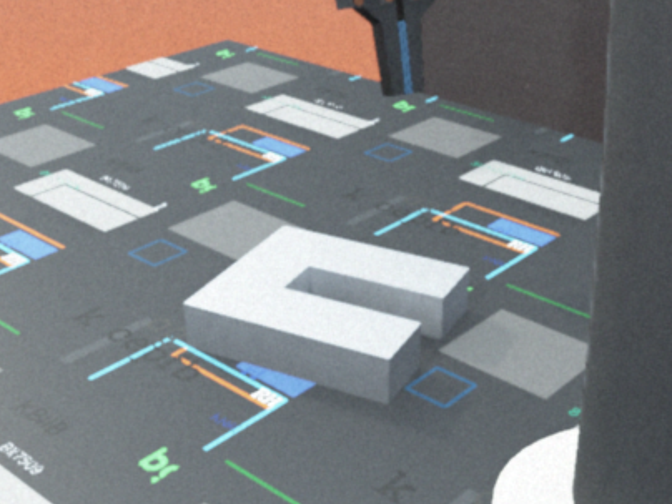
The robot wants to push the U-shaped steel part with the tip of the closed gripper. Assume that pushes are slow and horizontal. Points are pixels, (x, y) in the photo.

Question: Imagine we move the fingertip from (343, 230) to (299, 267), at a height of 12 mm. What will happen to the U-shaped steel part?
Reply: It slides, and turns counterclockwise by about 15° (seen from above).
